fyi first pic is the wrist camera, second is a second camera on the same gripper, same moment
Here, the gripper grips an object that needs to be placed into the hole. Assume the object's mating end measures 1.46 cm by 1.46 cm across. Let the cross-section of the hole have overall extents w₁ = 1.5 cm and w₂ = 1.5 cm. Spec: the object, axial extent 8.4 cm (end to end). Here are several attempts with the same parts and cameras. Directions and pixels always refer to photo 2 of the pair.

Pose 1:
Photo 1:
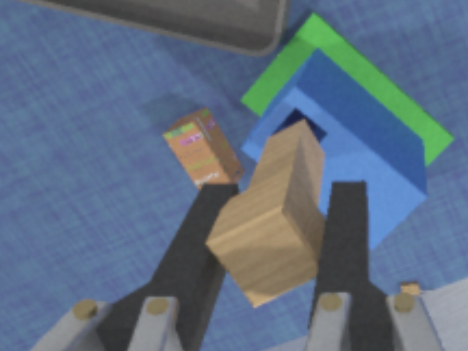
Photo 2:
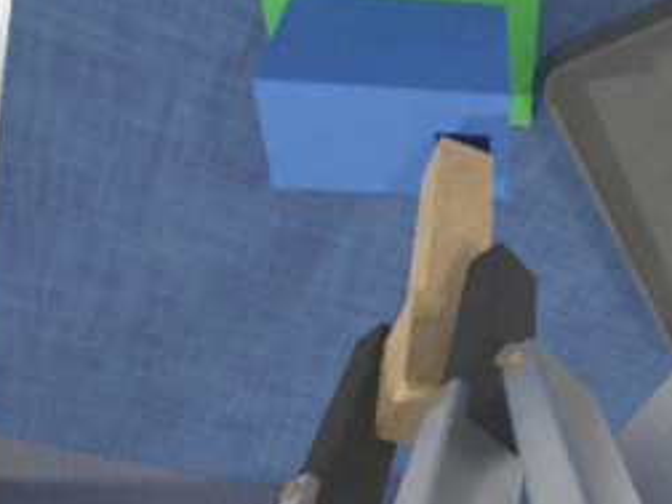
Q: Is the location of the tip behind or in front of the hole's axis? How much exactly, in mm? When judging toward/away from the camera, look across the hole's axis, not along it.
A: in front, 1.4 mm
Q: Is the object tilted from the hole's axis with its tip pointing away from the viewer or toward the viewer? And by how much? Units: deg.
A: toward, 5.2 degrees
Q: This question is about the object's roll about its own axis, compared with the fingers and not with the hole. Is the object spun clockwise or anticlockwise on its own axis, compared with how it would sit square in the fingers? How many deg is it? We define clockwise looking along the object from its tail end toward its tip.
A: anticlockwise, 25.3 degrees
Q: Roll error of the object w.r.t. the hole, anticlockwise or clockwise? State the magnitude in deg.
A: clockwise, 20.9 degrees
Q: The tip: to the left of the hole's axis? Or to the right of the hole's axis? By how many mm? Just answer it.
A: left, 1.2 mm

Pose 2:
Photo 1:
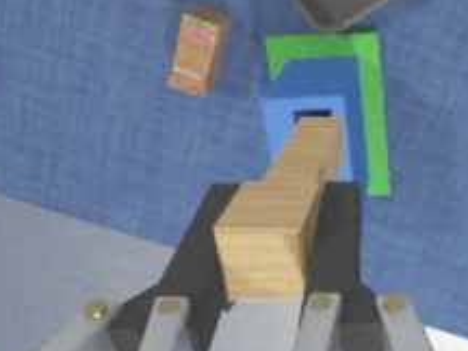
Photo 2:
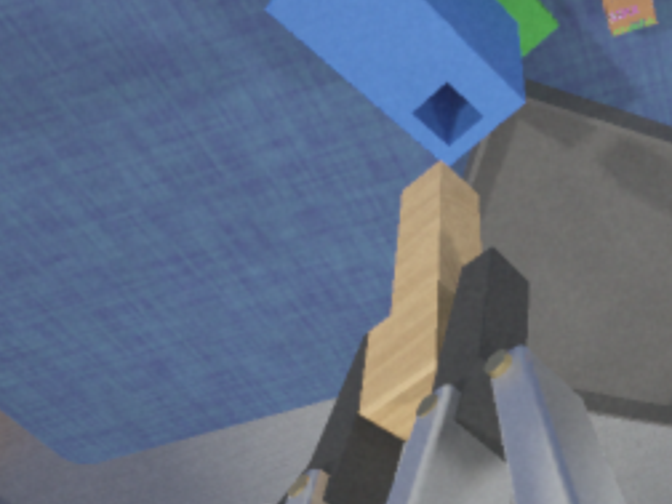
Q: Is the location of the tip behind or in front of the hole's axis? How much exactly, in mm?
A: behind, 10.1 mm
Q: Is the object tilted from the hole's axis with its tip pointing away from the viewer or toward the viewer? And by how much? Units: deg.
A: away, 1.6 degrees
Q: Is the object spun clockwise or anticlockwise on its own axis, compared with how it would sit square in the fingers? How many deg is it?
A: 0.0 degrees
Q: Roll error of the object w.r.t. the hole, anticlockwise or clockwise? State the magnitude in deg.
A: clockwise, 2.0 degrees
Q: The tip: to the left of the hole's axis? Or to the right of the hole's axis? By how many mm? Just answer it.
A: left, 0.6 mm

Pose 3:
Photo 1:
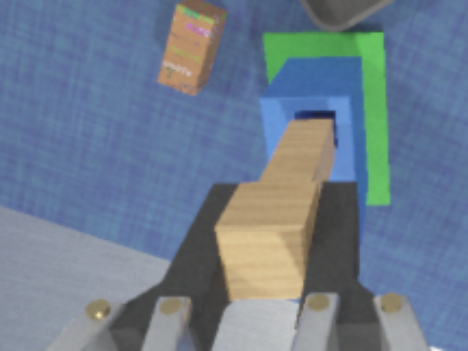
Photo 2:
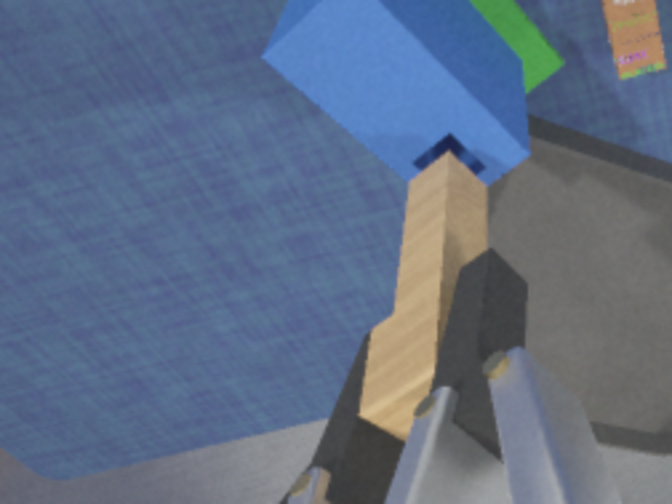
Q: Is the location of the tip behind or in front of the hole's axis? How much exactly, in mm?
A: 0.0 mm
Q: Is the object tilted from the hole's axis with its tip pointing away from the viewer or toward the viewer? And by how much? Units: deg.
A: away, 0.2 degrees
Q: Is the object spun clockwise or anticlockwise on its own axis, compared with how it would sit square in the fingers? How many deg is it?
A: 0.0 degrees
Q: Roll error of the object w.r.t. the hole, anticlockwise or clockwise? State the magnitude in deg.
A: 0.0 degrees
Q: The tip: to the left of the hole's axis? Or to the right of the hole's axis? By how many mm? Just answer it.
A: 0.0 mm

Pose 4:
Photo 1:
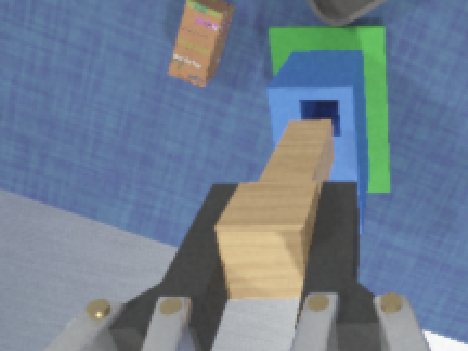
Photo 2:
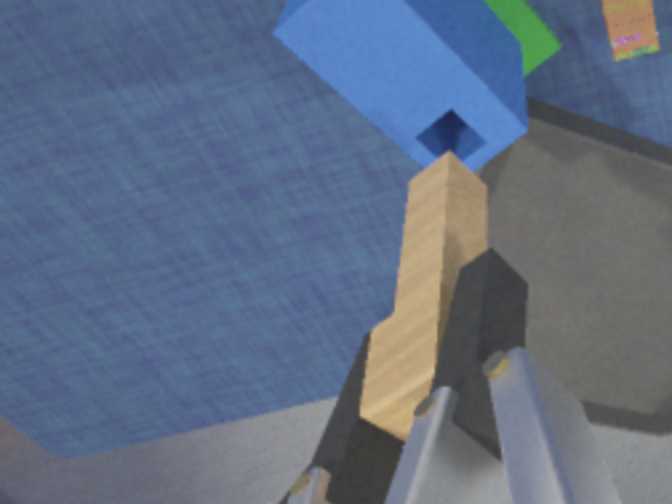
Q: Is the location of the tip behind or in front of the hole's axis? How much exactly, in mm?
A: 0.0 mm
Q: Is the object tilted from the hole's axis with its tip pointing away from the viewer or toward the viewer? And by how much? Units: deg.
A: 0.0 degrees
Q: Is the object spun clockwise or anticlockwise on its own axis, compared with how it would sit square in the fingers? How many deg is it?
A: 0.0 degrees
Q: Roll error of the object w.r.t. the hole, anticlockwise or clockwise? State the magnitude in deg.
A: 0.0 degrees
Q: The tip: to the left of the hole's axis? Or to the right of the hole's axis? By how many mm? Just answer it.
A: 0.0 mm
